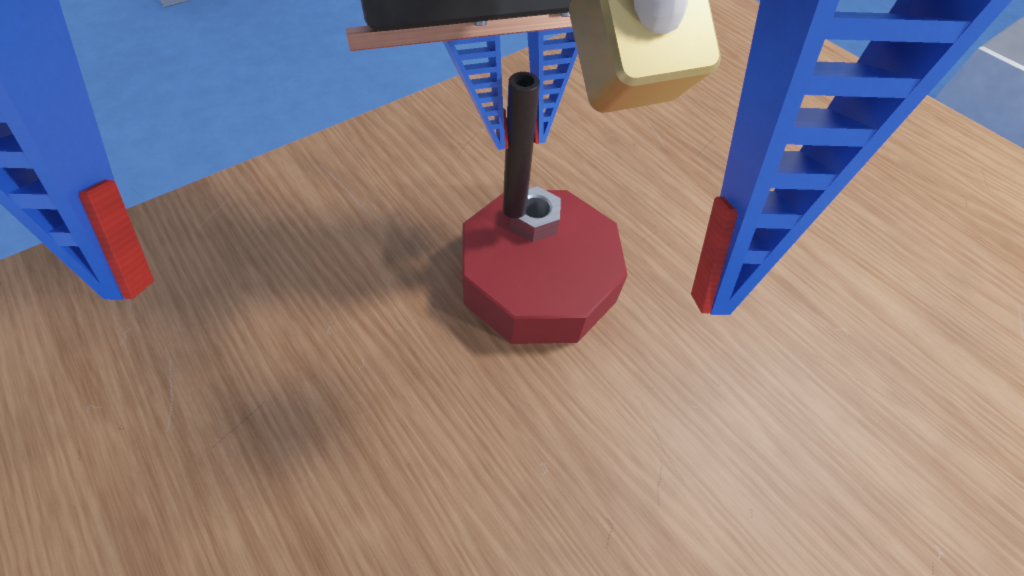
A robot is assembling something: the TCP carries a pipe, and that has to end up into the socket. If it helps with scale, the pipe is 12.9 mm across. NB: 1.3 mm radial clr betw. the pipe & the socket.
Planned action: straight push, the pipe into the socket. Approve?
No. Move the pipe 11.5 mm to the right and 9.6 mm away from the viewer. Then push it straight in.
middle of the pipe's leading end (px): [514, 209]
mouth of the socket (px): [536, 206]
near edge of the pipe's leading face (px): [513, 218]
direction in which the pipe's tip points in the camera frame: [-0.05, 0.55, 0.83]
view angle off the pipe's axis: 42°
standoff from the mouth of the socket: 6.2 mm
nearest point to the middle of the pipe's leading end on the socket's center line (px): [537, 198]
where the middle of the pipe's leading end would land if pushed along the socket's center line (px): [513, 217]
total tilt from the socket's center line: 0°
